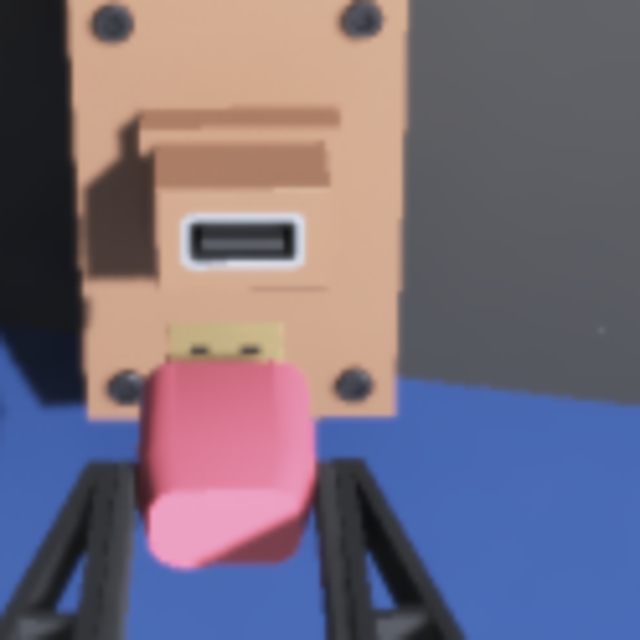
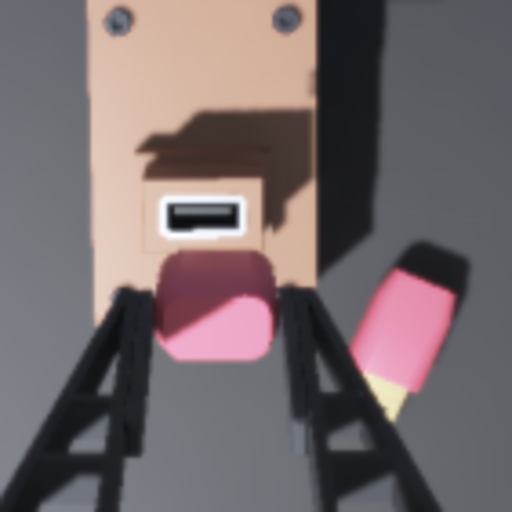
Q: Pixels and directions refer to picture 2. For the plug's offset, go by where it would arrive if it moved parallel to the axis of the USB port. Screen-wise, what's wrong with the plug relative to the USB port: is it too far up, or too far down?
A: It's too far down on the screen.

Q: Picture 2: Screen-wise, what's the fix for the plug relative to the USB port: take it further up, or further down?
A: Take it further up on the screen.

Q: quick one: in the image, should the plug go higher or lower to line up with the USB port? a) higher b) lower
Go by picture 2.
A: a

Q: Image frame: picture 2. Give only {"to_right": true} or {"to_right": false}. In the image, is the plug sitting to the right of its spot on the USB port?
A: {"to_right": true}

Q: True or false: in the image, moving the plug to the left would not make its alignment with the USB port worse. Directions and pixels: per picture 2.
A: True
